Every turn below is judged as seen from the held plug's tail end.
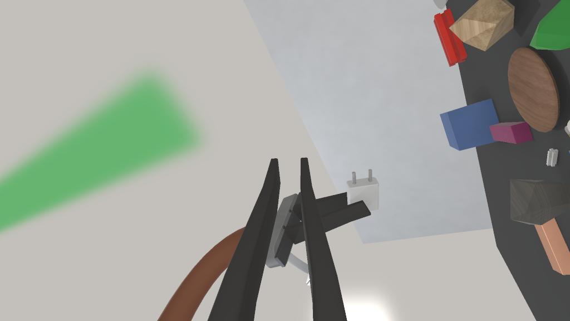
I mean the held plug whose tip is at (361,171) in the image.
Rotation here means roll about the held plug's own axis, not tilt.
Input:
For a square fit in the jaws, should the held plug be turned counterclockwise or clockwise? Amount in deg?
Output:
17.4° counterclockwise
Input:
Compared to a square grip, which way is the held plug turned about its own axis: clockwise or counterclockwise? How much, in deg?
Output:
17.4° clockwise
